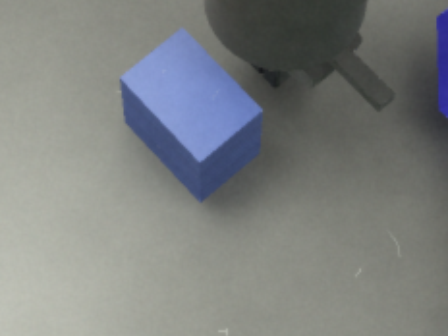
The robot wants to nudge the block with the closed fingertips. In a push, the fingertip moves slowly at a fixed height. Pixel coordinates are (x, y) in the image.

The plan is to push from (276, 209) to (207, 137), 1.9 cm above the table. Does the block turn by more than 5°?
No
